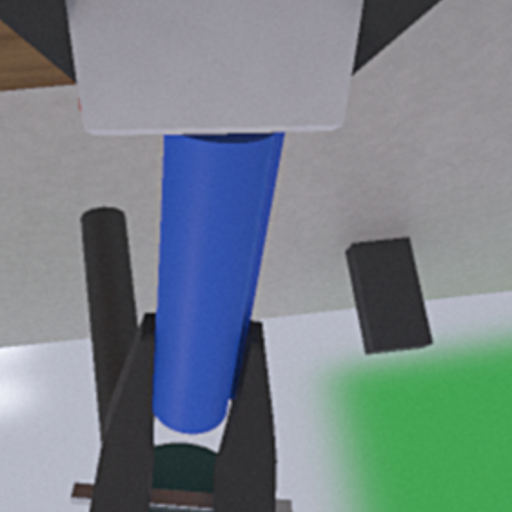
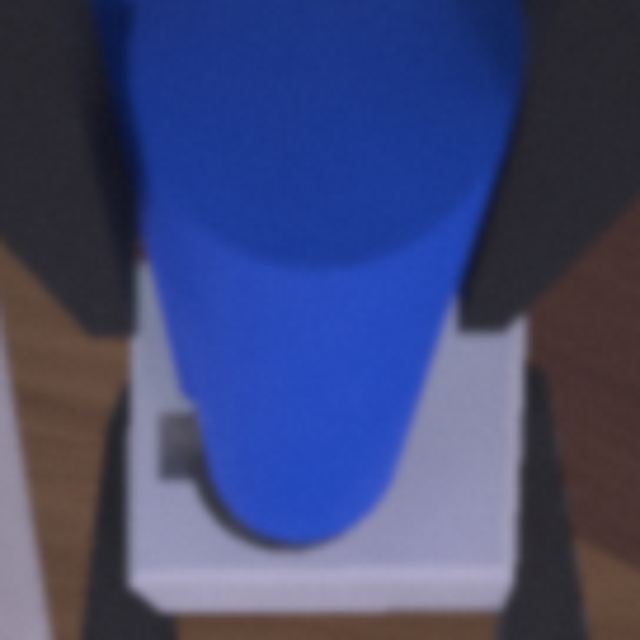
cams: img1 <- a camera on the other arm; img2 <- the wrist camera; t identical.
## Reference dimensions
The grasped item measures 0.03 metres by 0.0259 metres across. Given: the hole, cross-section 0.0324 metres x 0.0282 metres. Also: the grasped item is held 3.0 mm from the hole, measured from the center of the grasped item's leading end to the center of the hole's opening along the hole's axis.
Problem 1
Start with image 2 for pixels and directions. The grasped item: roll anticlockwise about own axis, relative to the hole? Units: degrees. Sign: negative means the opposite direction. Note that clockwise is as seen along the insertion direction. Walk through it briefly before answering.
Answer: Across its tip, its midline runs from [207, 380] to [400, 501]
Matched to the hole, that would run from [191, 441] to [418, 440]
So it's rolled about 31° clockwise
Final answer: -31
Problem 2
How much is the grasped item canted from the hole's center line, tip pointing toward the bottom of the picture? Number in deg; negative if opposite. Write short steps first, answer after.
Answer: Tip at [304, 440]
50 mm back along its center line: [311, 303]
If it were straight, that would be at [264, 306]
The difference has a component of 1.0 px toward the top of the picture
At about 10.98 px/mm, that's 1.0 / 10.98 = 0.1 mm
Its back end leans asin(0.1 / 50) = 0° that way
Final answer: 0
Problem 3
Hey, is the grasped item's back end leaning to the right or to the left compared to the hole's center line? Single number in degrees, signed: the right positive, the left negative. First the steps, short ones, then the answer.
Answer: Tip at [304, 440]
50 mm back along its center line: [311, 303]
If it were straight, that would be at [264, 306]
The difference has a component of 47.1 px to the right
At about 10.28 px/mm, that's 47.1 / 10.28 = 4.6 mm
Its back end leans asin(4.6 / 50) = 5° that way, so its tip points to the left
Final answer: 5
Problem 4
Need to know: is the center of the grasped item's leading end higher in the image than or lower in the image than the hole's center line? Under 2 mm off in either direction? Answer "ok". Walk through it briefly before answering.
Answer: Tip at [304, 440], hole at [290, 443]
Gap along the axis ≈ 3.0 mm
Pushed straight in, it lands at [305, 446]
Its miss has a component of 3.6 px toward the bottom of the picture
Scale that way ≈ 7.82 px/mm
Offset = 3.6 / 7.82 = 0.5 mm
Final answer: ok
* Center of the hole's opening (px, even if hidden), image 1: [229, 110]
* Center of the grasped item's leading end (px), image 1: [219, 124]
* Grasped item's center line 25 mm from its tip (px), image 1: [209, 222]
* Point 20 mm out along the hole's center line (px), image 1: [226, 193]
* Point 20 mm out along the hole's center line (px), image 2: [275, 400]
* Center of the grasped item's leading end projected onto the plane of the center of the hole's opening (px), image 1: [219, 111]
